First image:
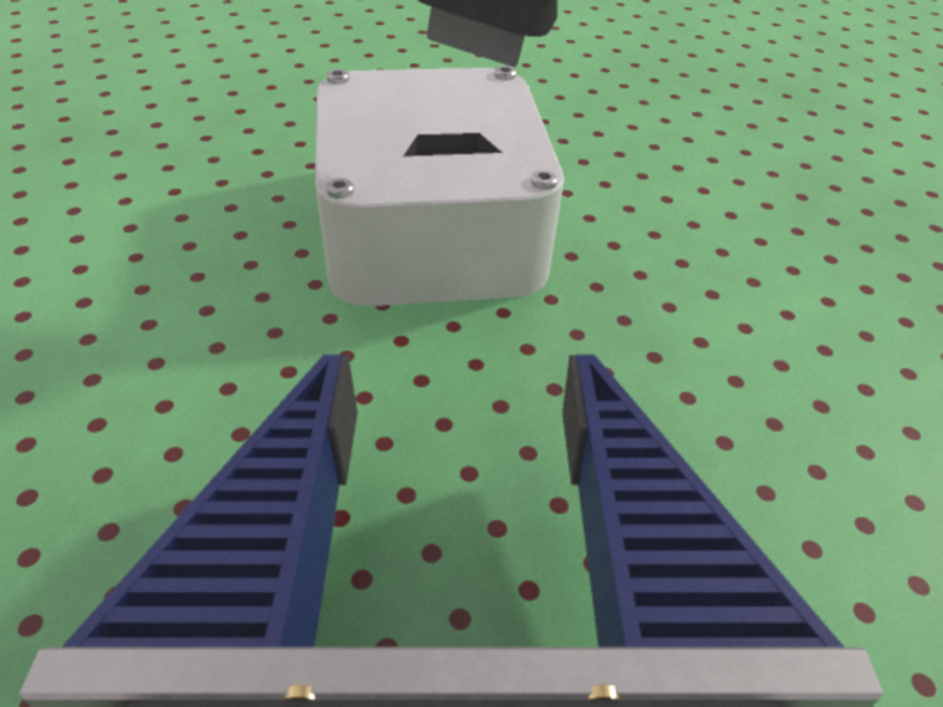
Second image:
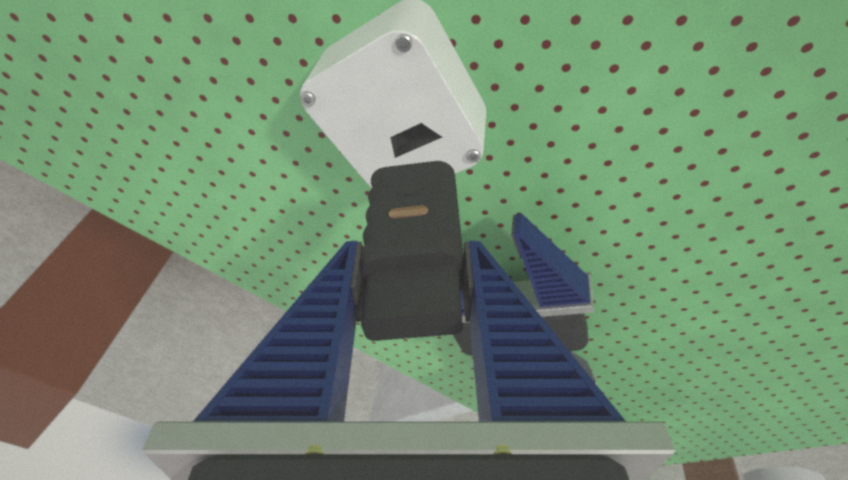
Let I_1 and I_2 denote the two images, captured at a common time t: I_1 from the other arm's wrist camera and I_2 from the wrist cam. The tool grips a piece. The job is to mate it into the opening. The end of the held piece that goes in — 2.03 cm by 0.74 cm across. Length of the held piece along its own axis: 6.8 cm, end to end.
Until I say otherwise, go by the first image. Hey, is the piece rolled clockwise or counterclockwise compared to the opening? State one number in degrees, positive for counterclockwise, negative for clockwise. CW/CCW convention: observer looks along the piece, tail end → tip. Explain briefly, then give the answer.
Across its tip, its midline runs from [435, 34] to [516, 61]
Matched to the opening, that would run from [433, 41] to [516, 54]
So it's rolled about 23° clockwise
Answer: -23

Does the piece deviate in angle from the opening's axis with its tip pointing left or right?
Left

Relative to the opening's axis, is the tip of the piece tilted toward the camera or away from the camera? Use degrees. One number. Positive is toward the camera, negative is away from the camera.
1
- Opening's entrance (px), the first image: [450, 143]
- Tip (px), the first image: [475, 48]
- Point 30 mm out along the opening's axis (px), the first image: [453, 14]
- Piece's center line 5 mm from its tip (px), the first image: [480, 24]
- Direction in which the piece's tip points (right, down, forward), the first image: [-0.20, 0.69, 0.69]
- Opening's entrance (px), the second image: [411, 139]
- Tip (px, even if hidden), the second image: [414, 174]
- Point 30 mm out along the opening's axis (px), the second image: [399, 187]
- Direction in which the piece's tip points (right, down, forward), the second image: [0.00, -0.68, 0.73]
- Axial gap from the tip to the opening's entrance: 23.5 mm
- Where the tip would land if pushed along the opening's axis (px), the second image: [423, 137]
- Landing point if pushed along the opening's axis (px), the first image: [471, 146]
